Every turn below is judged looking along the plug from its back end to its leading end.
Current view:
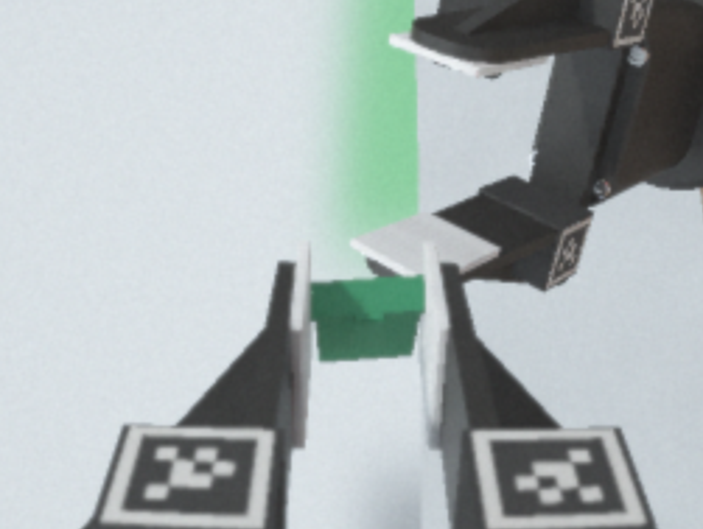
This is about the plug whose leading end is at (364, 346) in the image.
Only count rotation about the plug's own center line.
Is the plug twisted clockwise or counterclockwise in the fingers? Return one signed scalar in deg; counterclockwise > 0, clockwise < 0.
5
